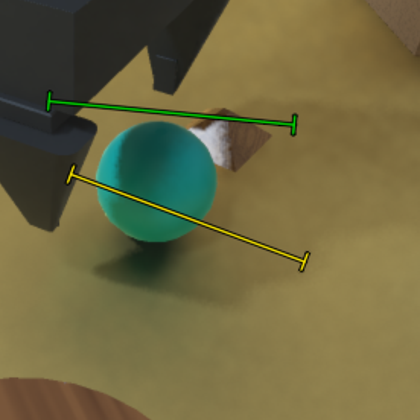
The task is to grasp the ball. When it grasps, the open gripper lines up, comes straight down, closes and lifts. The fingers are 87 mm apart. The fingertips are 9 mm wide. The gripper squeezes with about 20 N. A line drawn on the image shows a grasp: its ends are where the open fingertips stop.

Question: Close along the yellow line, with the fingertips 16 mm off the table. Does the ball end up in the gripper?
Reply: Yes.
